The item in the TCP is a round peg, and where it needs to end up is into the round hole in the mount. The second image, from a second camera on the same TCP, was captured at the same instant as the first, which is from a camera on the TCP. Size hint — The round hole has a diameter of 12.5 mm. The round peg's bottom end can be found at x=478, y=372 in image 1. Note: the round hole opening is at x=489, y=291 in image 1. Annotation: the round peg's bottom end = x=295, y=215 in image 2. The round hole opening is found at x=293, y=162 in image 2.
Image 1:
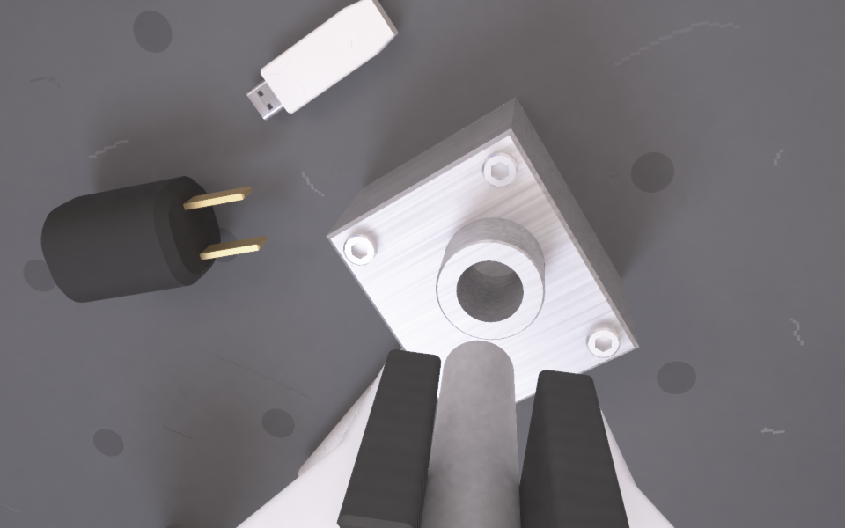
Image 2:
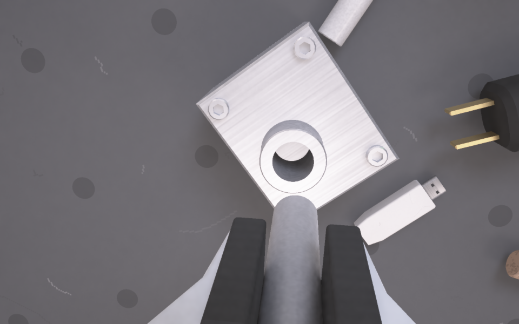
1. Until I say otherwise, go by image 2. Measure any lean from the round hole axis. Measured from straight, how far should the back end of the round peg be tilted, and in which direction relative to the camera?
2.4°, toward the camera
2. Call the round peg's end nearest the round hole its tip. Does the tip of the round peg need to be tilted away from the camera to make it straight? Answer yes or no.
yes
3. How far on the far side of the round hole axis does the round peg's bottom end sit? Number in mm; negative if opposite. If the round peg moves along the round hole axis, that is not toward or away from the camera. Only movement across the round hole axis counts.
2.5
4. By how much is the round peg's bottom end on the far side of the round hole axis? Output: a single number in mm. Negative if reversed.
2.5
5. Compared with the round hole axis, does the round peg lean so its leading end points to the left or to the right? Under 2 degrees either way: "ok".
right
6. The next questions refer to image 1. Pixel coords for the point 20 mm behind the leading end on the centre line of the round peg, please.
x=474, y=449
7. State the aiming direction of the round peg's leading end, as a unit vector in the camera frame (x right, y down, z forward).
[0.10, -0.33, 0.94]
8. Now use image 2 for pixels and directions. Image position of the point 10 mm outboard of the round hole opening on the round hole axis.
x=293, y=172
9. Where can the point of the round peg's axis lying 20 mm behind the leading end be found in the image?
x=293, y=260
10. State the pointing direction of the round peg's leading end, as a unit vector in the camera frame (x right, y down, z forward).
[0.10, -0.33, 0.94]
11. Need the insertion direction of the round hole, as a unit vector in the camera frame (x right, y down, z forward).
[0.05, -0.29, 0.96]
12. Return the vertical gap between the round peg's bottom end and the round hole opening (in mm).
34.9
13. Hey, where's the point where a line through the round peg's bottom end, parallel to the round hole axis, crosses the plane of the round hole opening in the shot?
x=292, y=170
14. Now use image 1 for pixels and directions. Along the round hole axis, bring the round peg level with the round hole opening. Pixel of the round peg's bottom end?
x=491, y=279
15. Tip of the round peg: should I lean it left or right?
Right.
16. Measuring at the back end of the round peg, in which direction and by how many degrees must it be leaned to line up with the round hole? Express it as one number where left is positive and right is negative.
+2.4°
